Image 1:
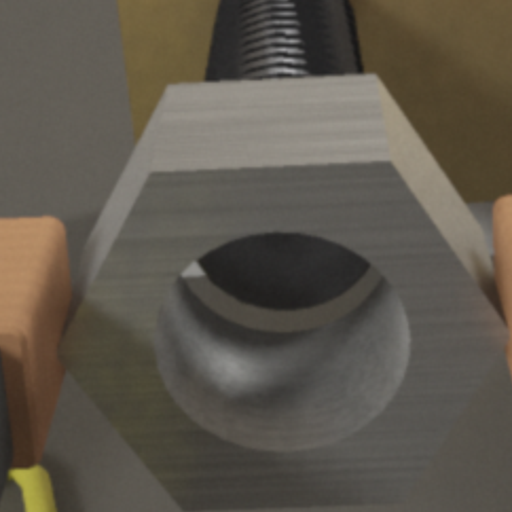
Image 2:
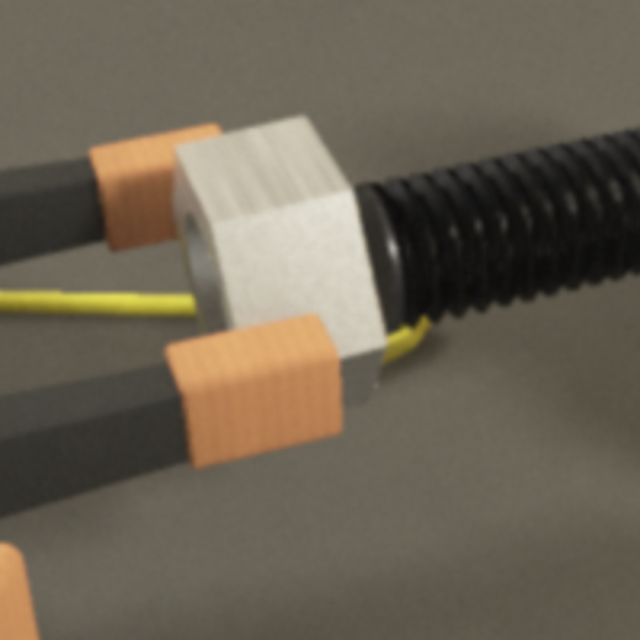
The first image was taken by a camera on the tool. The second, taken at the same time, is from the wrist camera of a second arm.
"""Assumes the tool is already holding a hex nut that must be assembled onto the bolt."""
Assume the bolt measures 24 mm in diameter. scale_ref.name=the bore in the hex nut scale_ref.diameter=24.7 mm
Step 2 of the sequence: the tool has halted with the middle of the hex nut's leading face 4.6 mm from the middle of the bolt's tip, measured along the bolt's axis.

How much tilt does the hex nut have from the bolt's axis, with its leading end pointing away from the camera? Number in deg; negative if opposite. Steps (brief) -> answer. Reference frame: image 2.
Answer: If it were straight, the hex nut would be seen about 77° from end-on
It's seen about 78° from end-on
Its back end leans 78 - 77 = 1° farther from the camera, so its leading end points closer to the camera
Answer: -1
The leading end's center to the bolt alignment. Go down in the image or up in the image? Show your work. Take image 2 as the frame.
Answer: Leading end at x=338, y=260, bolt at x=368, y=260
Gap along the axis ≈ 4.6 mm
Pushed straight on, it lands at x=367, y=253
Its miss has a component of 6.5 px up in the image
Scale that way ≈ 6.64 px/mm
Offset = 6.5 / 6.64 = 1.0 mm
Answer: Down
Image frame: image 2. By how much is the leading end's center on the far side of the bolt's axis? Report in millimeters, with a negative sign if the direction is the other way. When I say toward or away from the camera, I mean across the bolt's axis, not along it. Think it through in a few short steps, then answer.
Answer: Image 2: leading end at x=338, y=260, bolt at x=368, y=260
Image 1: leading end at x=281, y=236, bolt at x=284, y=225
Let g be the gap along the axis, d the offset away from image 2's camera, and s the offset downward in image 2
s ≈ -1.0 mm
In image 2 it looks 4.4 mm out along the axis: 0.97 g + 0.25 d = 4.4
In image 1 it looks -0.3 mm across the axis (right is positive): -0.77 d + 0.64 s = -0.3
Solving: g = 4.6 mm, d = -0.4 mm
Answer: -0.4
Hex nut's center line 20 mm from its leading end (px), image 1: x=281, y=342
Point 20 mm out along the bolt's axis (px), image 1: x=283, y=320
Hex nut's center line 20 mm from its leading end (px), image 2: x=210, y=292
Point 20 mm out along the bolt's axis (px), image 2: x=241, y=288
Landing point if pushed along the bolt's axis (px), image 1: x=282, y=217
